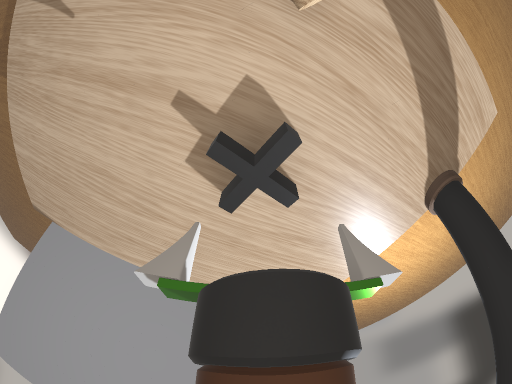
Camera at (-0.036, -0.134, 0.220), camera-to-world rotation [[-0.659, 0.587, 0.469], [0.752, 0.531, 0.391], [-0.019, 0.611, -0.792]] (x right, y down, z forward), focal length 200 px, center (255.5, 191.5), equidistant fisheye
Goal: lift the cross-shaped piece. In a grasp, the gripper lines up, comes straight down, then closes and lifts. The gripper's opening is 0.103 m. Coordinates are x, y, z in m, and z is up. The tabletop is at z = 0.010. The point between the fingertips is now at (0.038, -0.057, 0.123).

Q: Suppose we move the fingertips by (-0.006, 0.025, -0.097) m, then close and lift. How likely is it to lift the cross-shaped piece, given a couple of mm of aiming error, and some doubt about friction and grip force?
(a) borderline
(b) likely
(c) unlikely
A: c

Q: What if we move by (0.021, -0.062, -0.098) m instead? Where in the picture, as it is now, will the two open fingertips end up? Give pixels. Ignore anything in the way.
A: (167, 141) and (259, 139)

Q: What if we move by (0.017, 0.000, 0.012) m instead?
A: (186, 246) and (323, 250)
